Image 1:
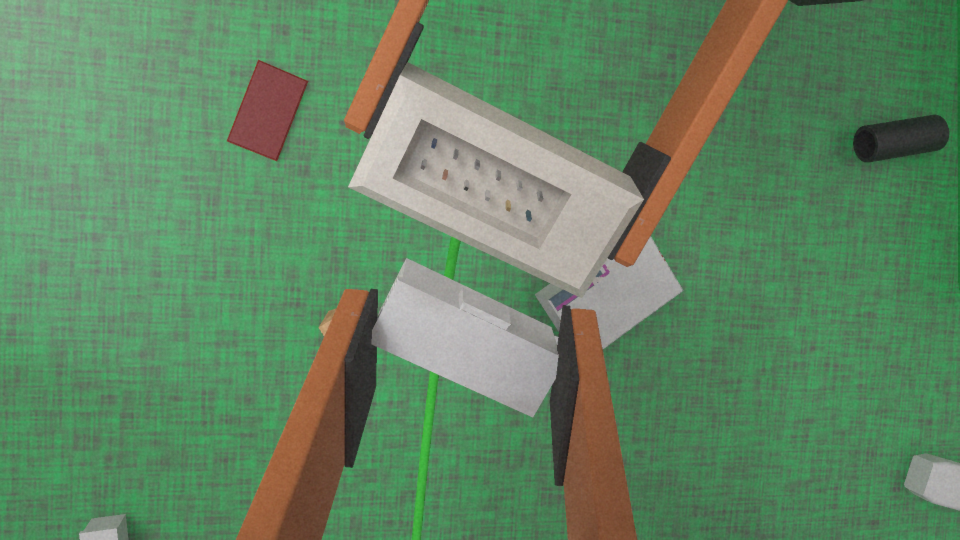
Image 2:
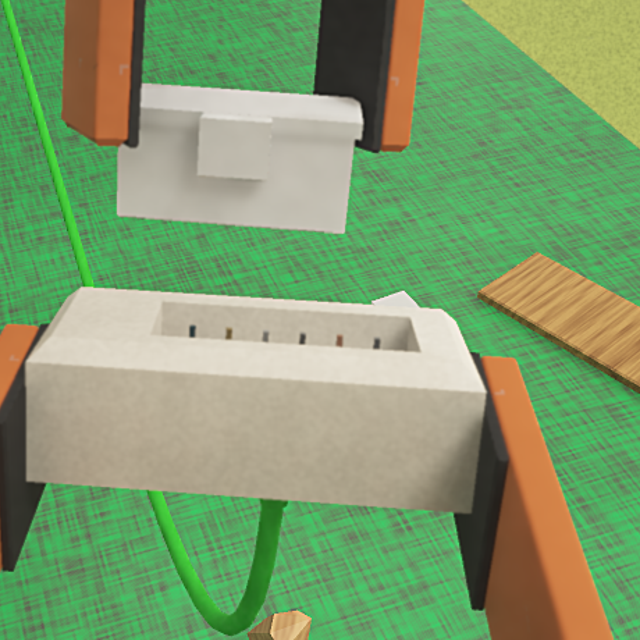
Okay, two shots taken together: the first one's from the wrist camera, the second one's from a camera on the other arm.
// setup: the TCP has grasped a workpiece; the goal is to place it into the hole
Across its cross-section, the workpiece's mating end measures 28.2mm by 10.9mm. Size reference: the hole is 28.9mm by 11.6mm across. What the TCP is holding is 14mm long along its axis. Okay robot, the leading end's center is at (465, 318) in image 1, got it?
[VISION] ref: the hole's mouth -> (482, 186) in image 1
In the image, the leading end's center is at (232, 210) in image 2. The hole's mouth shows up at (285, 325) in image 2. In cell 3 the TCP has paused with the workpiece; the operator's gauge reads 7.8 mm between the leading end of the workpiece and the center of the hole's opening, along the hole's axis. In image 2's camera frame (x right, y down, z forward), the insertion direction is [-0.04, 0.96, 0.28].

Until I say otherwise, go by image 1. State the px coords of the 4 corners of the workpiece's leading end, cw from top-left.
(406, 257), (551, 326), (521, 377), (379, 311)
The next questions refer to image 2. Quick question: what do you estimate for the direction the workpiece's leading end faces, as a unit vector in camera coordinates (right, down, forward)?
[-0.05, 0.92, 0.40]
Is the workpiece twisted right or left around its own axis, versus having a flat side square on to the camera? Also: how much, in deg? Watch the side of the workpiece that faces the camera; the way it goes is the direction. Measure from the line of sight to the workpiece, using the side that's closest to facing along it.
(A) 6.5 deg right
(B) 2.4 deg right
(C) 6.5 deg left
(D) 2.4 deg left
D
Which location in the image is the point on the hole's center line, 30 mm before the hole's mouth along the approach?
(302, 53)
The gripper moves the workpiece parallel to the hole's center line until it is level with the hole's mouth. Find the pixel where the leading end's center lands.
(229, 269)
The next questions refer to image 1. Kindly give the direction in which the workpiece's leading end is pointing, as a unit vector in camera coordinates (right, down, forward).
[-0.04, -0.29, 0.96]
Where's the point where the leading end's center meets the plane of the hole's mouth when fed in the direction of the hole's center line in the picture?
(466, 299)
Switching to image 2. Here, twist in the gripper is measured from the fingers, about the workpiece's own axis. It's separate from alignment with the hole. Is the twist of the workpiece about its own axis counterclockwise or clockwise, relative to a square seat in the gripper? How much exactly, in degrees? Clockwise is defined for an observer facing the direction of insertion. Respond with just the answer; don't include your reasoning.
22.7 deg clockwise
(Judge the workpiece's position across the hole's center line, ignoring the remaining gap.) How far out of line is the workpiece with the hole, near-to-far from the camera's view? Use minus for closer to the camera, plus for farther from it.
+20.8 mm
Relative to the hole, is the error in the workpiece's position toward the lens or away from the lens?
Away from the lens
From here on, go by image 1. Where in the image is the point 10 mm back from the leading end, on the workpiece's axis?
(466, 340)
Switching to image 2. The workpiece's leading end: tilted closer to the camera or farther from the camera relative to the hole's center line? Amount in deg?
7.0 deg farther
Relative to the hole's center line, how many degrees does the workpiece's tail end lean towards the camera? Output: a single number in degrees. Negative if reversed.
+7.0
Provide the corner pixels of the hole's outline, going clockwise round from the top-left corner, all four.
(162, 301), (410, 316), (421, 352), (149, 335)
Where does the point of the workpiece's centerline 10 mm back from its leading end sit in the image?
(237, 135)
